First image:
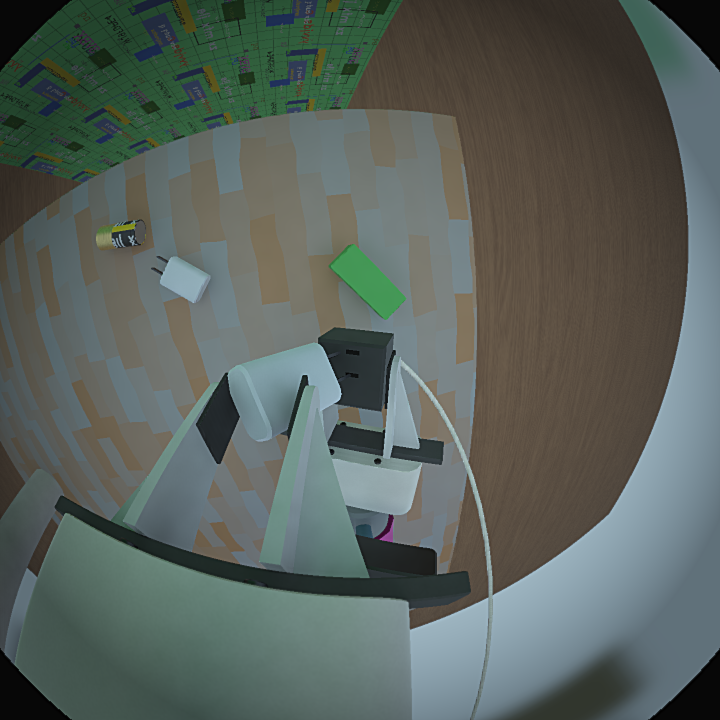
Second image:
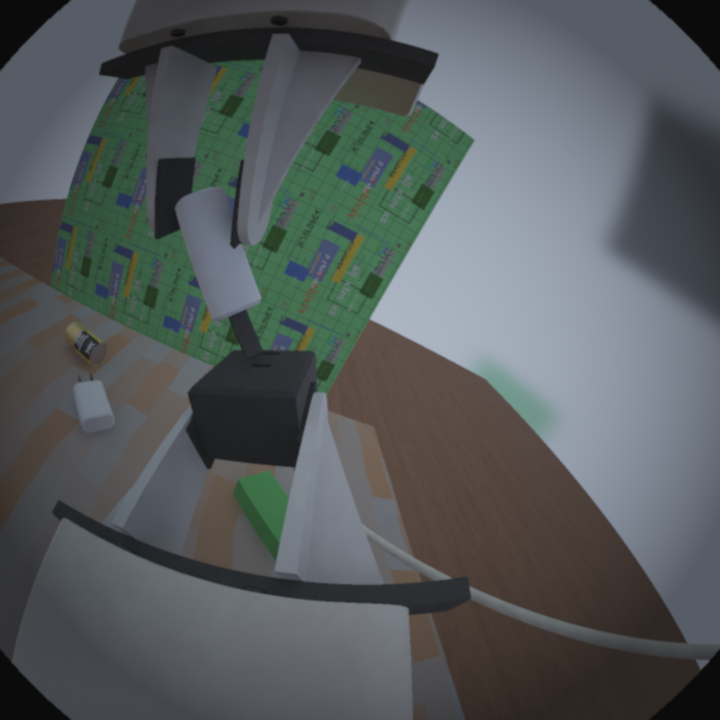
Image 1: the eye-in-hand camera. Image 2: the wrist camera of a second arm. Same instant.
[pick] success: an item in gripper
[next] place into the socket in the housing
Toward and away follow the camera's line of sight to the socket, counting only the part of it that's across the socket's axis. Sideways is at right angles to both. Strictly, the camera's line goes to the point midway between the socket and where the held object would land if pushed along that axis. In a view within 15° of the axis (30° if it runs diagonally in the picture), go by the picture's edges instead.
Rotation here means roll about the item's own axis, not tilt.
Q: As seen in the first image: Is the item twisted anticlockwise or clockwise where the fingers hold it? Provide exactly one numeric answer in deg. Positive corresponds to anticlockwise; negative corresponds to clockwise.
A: +29
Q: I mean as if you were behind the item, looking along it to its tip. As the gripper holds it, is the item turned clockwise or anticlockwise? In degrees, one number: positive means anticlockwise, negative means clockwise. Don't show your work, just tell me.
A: +29
